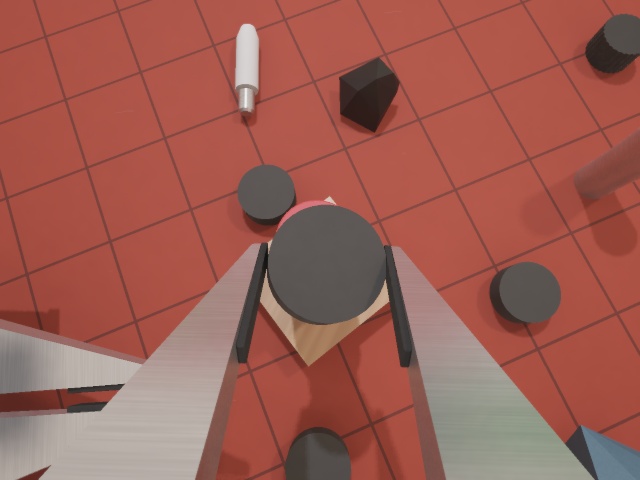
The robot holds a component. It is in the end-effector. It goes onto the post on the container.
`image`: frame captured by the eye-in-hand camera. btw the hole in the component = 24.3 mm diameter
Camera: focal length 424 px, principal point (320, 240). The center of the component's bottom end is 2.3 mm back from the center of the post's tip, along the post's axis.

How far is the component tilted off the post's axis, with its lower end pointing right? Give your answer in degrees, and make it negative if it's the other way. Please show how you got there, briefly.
Lower end at (320, 270)
10 mm back along its center line: (326, 264)
If it were straight, that would be at (320, 264)
The difference has a component of 6.3 px right
At about 4.09 px/mm, that's 6.3 / 4.09 = 1.5 mm
Its back end leans asin(1.5 / 10) = 9° that way, so its lower end points left
Final answer: -9
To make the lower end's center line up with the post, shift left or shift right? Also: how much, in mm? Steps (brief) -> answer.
Lower end at (320, 270), post at (316, 238)
Gap along the axis ≈ 2.3 mm
Pushed straight on, it lands at (320, 271)
Its miss has a component of 4.3 px right
Scale that way ≈ 3.64 px/mm
Offset = 4.3 / 3.64 = 1.2 mm
Final answer: Left, 1.2 mm
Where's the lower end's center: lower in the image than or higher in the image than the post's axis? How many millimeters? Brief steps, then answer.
Lower end at (320, 270), post at (316, 238)
Gap along the axis ≈ 2.3 mm
Pushed straight on, it lands at (320, 271)
Its miss has a component of 32.9 px down in the image
Scale that way ≈ 3.58 px/mm
Offset = 32.9 / 3.58 = 9.2 mm
Final answer: Lower, 9.2 mm
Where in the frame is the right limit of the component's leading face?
(372, 271)
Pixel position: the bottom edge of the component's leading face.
(320, 325)
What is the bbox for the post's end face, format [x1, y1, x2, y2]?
[277, 201, 356, 278]
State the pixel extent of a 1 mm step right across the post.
3.6
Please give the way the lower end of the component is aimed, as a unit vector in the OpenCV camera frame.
[-0.14, 0.22, 0.96]
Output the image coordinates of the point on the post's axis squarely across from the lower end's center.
(316, 237)
